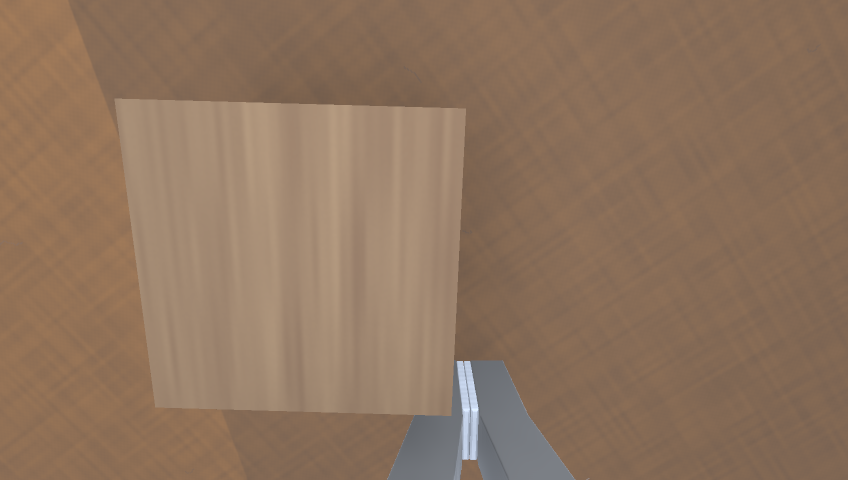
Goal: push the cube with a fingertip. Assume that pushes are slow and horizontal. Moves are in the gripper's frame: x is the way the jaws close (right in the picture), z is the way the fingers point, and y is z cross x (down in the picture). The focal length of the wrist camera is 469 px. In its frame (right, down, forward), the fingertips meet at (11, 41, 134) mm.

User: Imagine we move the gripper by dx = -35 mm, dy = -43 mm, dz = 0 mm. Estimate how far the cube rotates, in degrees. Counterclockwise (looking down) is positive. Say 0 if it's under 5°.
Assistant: 0

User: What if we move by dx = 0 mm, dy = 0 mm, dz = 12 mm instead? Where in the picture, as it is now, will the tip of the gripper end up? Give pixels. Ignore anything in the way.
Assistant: (460, 362)

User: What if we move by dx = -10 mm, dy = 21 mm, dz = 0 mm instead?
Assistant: (426, 446)

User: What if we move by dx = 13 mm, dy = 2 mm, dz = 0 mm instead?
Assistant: (508, 388)
